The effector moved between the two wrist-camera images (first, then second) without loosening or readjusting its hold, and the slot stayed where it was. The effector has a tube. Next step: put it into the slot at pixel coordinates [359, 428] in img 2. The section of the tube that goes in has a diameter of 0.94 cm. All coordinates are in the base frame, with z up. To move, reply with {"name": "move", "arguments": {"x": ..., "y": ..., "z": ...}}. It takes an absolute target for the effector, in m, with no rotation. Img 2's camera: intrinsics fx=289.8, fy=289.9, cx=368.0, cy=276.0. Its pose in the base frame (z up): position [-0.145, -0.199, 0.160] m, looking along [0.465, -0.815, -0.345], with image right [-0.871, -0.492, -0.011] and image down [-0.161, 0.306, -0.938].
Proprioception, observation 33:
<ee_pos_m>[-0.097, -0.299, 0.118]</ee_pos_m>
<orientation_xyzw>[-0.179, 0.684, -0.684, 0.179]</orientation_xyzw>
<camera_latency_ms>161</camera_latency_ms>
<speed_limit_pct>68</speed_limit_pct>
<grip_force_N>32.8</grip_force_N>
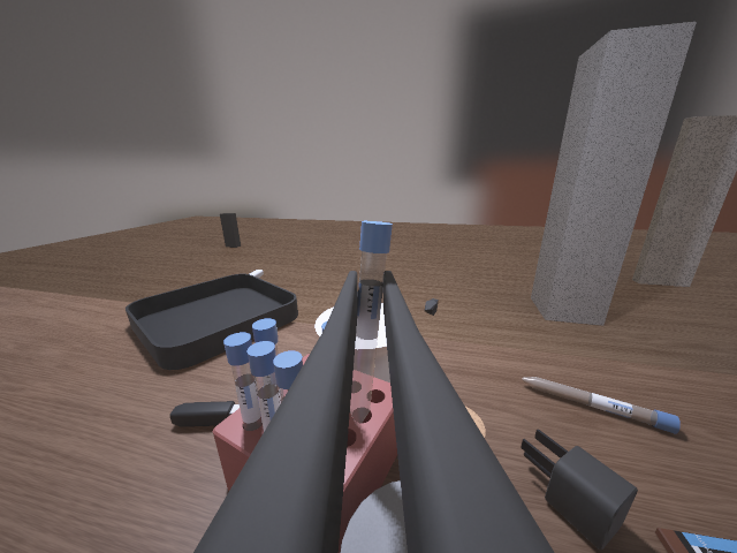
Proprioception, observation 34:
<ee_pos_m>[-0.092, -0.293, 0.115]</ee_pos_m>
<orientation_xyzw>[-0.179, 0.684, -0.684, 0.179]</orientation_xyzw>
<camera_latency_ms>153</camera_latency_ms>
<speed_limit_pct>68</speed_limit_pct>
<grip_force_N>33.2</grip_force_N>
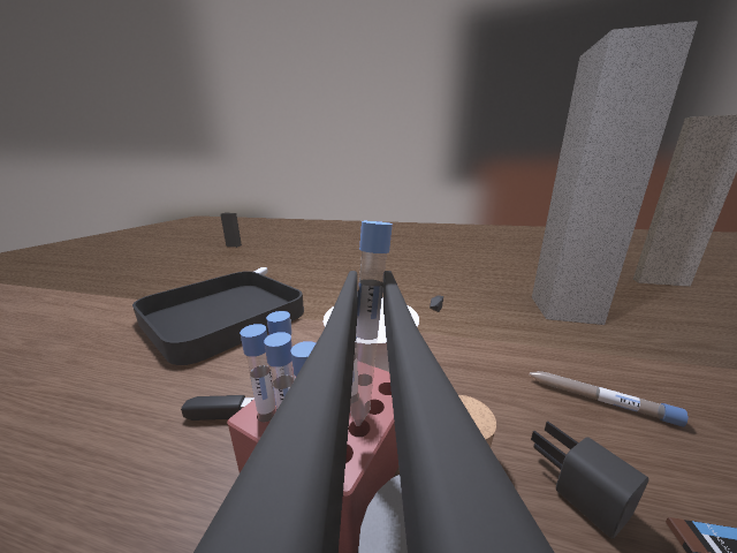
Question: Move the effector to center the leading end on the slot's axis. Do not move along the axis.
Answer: {"name": "move", "arguments": {"x": -0.088, "y": -0.301, "z": 0.115}}
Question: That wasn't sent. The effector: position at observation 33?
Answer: [-0.097, -0.299, 0.118]
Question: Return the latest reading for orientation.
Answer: [-0.179, 0.684, -0.684, 0.179]
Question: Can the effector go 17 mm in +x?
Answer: {"name": "move", "arguments": {"x": -0.075, "y": -0.293, "z": 0.115}}
